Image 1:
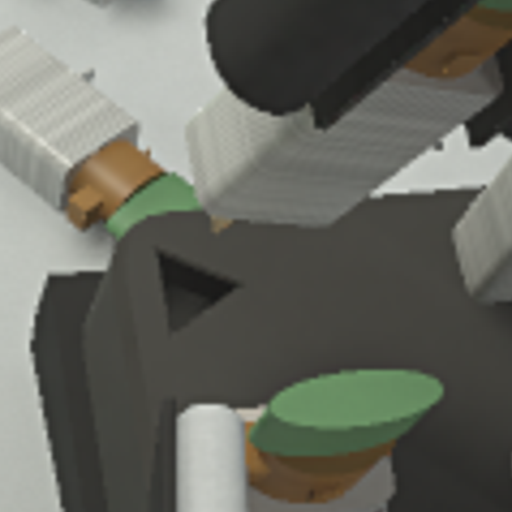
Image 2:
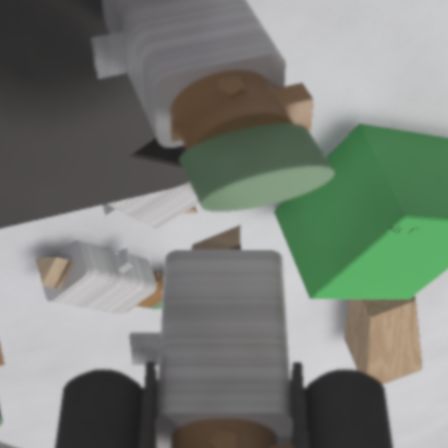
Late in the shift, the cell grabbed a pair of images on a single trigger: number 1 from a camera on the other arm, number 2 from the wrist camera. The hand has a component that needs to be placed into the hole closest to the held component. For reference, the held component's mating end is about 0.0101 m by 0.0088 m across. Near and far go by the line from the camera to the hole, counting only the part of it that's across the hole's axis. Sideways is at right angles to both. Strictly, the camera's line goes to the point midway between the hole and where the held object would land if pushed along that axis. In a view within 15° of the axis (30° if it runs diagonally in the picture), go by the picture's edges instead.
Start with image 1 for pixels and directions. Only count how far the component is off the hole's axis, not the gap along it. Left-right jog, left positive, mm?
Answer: -1 mm
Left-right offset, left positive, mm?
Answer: 1 mm
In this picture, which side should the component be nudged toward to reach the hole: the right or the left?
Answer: It should be nudged toward the right.
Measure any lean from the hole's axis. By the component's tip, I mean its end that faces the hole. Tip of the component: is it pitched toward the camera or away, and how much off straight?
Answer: Toward, 10.1°
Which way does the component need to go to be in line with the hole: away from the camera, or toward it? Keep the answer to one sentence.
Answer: It needs to go away from the camera.
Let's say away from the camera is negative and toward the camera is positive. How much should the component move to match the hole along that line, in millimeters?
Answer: -1 mm
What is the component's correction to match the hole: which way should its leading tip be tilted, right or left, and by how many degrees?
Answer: Right, 16.0 degrees
